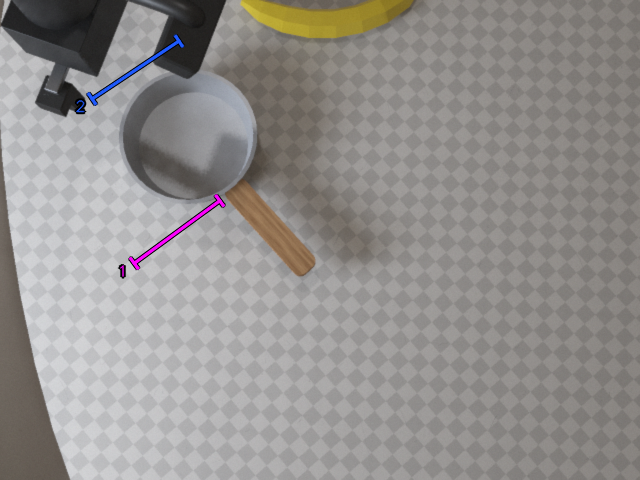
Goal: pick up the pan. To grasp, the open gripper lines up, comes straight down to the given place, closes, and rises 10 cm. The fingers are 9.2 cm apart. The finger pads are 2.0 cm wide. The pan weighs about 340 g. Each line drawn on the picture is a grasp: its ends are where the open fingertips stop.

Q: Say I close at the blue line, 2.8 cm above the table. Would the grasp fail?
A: Yes.
